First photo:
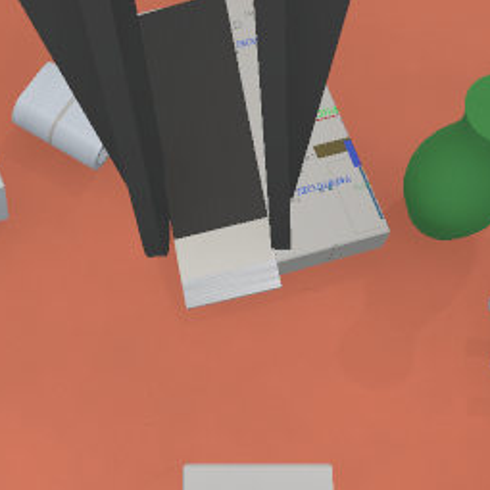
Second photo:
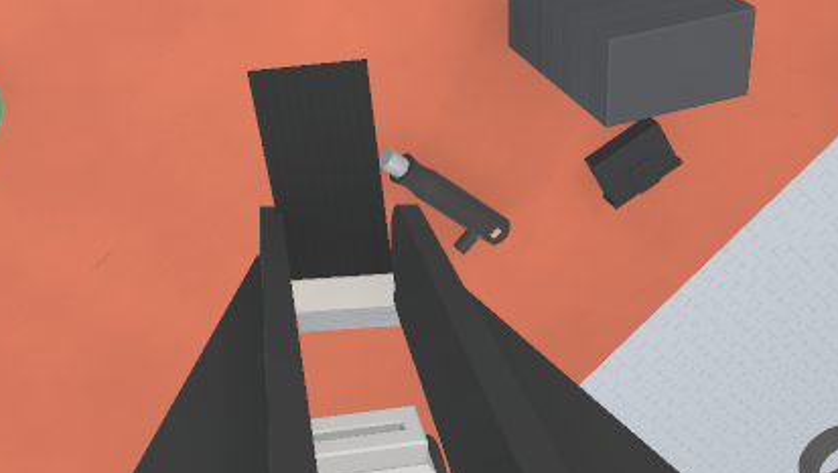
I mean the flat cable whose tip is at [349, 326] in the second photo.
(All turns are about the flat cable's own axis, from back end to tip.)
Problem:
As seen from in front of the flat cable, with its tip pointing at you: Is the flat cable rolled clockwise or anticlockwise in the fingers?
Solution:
anticlockwise
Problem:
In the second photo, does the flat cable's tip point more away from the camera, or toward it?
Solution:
away
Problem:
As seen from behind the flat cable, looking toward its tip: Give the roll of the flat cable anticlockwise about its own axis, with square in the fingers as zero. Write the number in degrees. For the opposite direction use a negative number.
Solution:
-5
